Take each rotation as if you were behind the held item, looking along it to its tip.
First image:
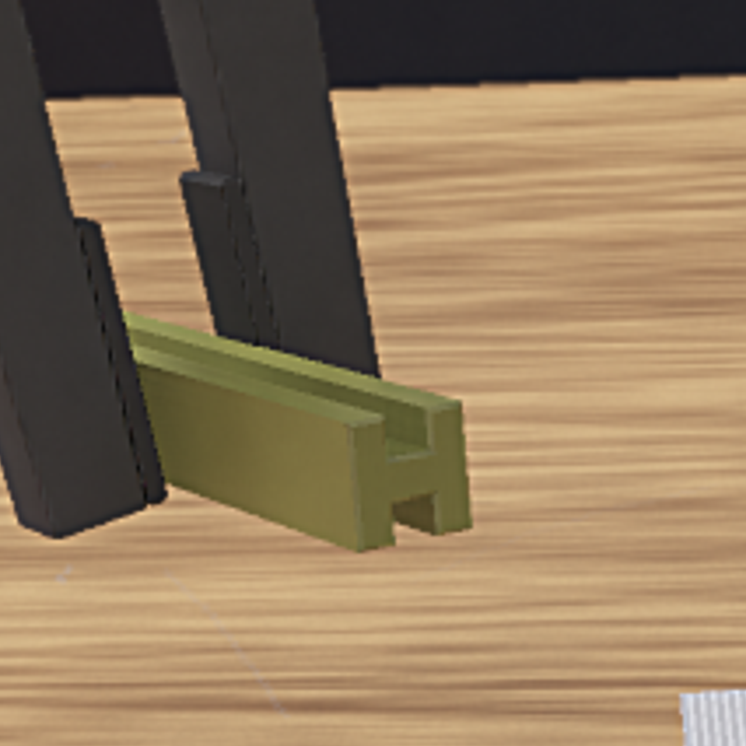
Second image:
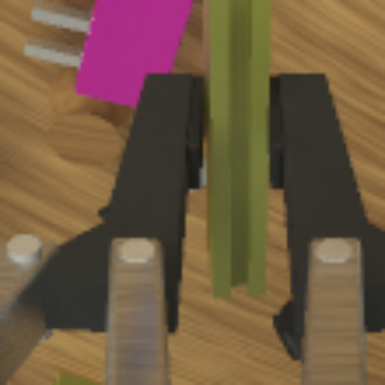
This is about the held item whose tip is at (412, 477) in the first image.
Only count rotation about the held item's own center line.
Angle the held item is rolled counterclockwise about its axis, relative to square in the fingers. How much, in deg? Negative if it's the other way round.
8
